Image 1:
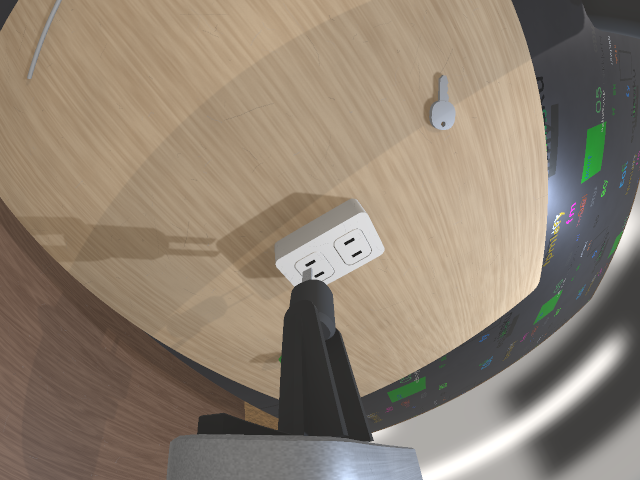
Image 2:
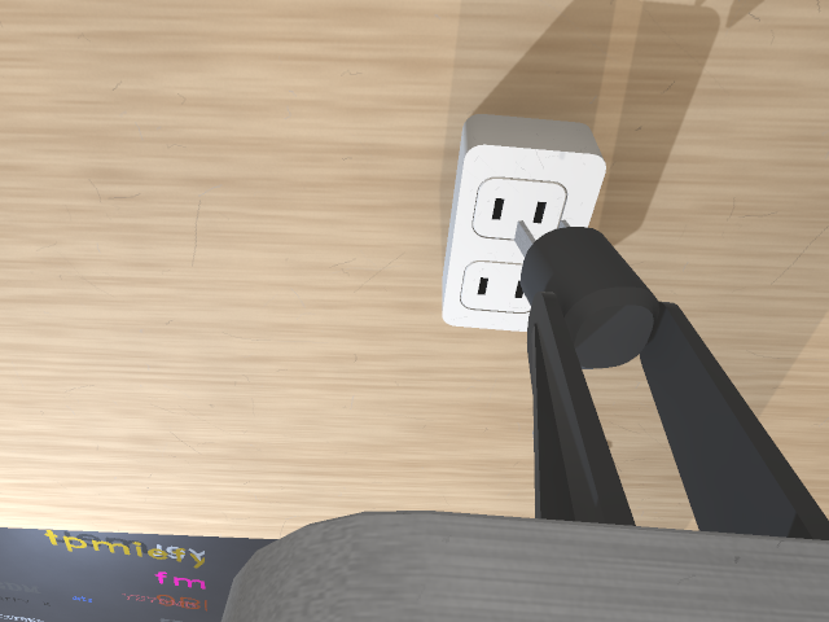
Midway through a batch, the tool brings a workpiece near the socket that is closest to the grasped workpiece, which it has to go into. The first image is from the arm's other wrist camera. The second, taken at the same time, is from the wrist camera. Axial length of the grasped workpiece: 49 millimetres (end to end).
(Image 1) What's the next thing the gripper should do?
Swing the workpiece's rear end 9° to the right and 9° further from the camera, pivoting on its tip. Shift the workpiece 2.8 mm to the right and 3.8 mm further from the camera. Then guide it straight in.
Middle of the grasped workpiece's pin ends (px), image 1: (312, 277)
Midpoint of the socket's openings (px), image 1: (314, 269)
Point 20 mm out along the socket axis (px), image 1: (320, 288)
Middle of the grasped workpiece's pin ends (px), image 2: (539, 229)
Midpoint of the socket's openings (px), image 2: (518, 210)
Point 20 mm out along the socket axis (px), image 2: (525, 249)
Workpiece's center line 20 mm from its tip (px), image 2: (564, 266)
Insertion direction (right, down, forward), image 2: [0.04, -0.66, 0.75]
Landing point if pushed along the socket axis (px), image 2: (534, 208)
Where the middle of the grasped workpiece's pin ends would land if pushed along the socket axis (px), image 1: (309, 266)
